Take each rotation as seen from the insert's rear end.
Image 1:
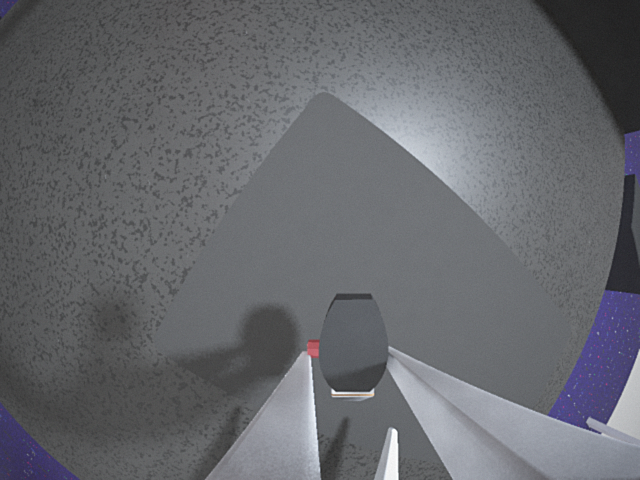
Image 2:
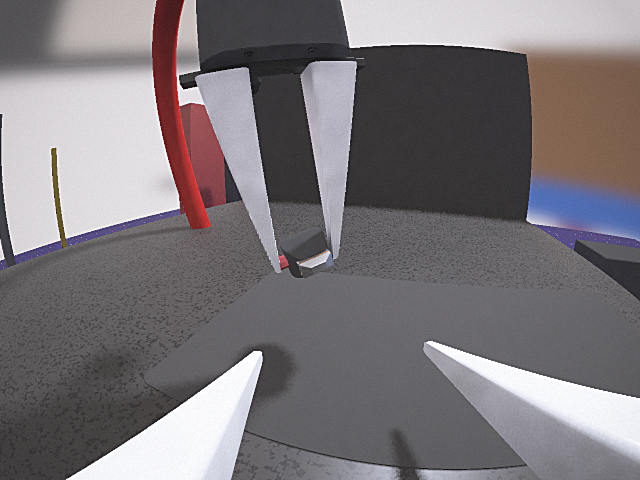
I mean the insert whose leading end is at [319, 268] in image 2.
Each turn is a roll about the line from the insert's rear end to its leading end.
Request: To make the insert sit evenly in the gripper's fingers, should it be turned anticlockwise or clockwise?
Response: anticlockwise

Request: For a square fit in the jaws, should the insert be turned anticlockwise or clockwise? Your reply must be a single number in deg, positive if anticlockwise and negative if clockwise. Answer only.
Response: 9.8

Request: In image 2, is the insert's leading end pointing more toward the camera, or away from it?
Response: toward
